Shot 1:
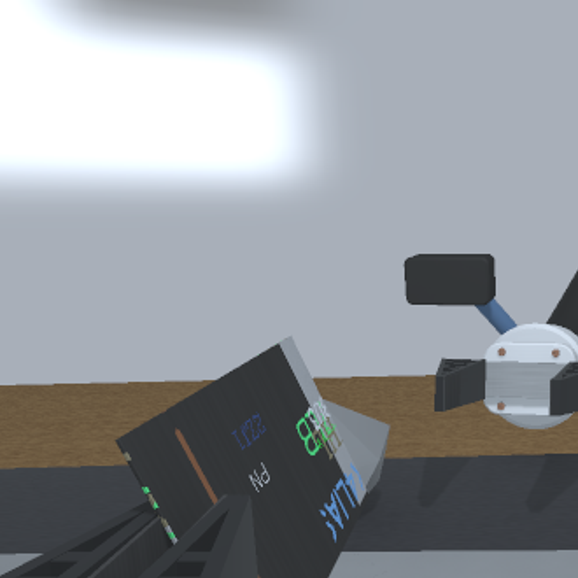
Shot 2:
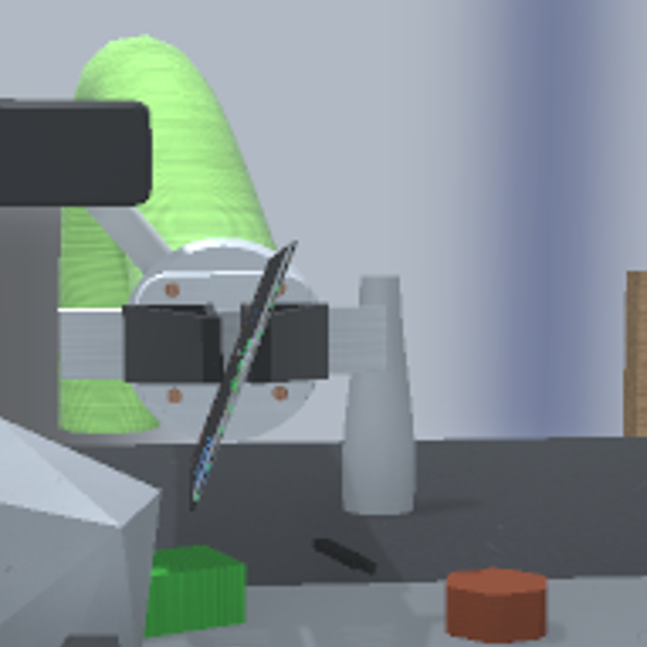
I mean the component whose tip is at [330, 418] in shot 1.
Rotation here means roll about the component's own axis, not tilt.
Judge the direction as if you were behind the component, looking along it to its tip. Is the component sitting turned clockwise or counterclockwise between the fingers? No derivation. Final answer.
counterclockwise
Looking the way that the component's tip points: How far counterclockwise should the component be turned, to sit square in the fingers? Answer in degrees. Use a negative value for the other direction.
-22
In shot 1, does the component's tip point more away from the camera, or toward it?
away
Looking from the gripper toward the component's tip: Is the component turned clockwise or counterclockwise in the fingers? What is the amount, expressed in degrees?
22° counterclockwise
